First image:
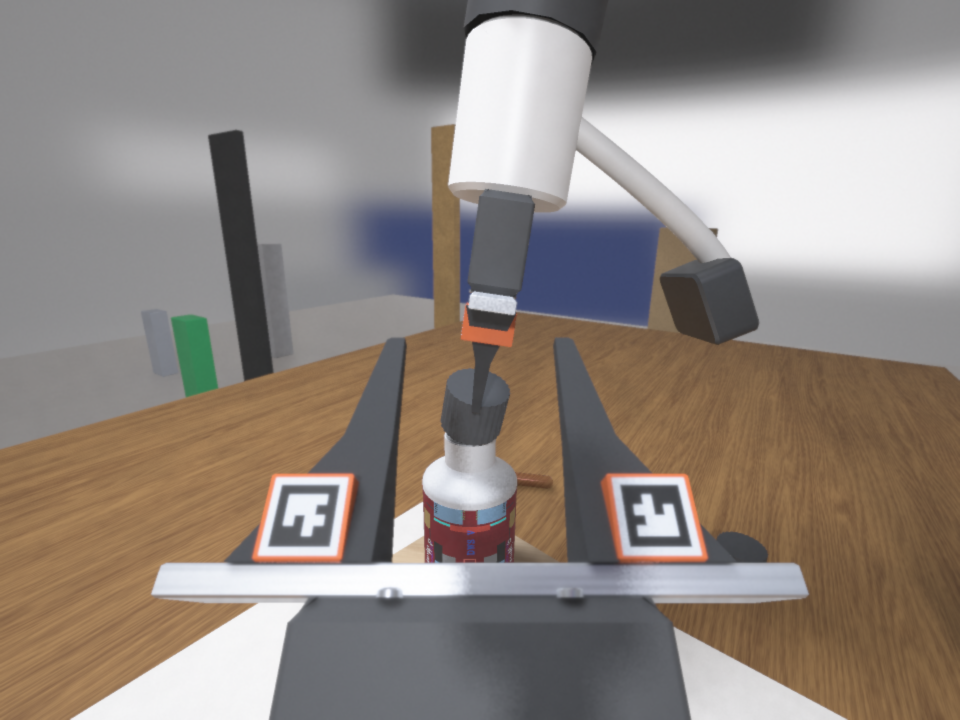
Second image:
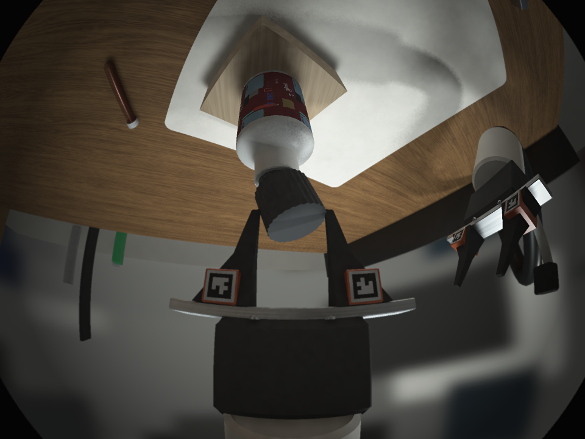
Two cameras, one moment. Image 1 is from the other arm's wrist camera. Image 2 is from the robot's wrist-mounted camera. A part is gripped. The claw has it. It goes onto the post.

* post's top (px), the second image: (277, 181)
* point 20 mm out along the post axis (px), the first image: (470, 403)
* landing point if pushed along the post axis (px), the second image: (281, 180)
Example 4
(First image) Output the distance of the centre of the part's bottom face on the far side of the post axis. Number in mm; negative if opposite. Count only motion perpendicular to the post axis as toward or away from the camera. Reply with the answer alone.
-2.5
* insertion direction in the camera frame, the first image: [-0.01, 0.96, 0.29]
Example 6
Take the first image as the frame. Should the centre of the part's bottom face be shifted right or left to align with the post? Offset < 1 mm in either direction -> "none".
none
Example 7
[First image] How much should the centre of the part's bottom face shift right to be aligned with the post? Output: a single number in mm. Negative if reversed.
-0.3
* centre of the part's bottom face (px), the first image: (470, 423)
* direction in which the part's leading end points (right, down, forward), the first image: [-0.17, 0.83, 0.53]
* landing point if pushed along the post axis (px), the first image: (470, 435)
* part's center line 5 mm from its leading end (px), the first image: (472, 417)
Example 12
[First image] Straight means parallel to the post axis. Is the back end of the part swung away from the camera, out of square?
No
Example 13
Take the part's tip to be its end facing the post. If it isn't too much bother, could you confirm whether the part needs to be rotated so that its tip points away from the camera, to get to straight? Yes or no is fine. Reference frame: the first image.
No
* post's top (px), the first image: (470, 433)
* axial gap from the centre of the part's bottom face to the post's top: 7.9 mm
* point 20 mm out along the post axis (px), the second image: (279, 207)
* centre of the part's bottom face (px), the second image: (282, 190)
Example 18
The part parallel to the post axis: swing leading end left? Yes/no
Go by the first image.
no
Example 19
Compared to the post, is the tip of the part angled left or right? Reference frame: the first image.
Left.
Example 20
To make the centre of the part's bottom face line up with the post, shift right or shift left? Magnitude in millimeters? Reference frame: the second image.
2.4 mm left
